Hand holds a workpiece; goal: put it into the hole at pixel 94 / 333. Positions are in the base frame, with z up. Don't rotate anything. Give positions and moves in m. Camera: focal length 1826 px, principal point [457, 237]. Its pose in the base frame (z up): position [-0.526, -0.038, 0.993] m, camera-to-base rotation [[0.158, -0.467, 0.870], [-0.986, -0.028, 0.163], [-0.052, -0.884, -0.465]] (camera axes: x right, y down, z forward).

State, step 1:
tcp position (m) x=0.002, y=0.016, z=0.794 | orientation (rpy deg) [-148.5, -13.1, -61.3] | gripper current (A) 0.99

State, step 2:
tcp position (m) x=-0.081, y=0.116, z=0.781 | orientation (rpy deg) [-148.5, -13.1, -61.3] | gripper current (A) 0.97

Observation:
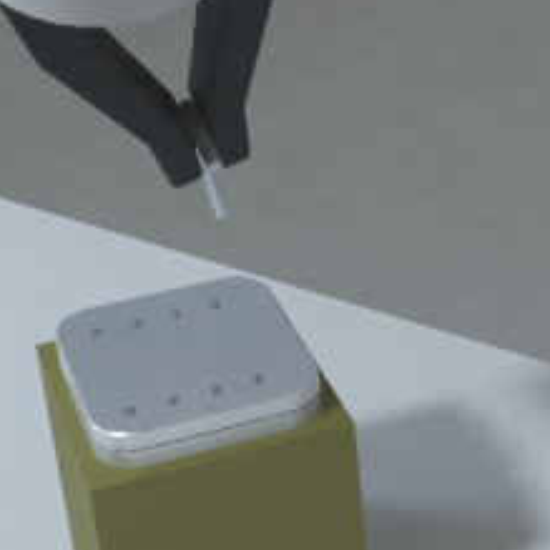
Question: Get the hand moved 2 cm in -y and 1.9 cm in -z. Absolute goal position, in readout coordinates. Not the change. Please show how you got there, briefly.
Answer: Now at x=-0.081, y=0.116, z=0.781
Move by x=0.000, y=-0.020, z=-0.019
x: -0.081 + 0.000 = -0.081
y: 0.116 - 0.020 = 0.096
z: 0.781 - 0.019 = 0.762
Answer: x=-0.081, y=0.096, z=0.762

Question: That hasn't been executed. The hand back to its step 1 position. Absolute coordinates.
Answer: x=0.002, y=0.016, z=0.794
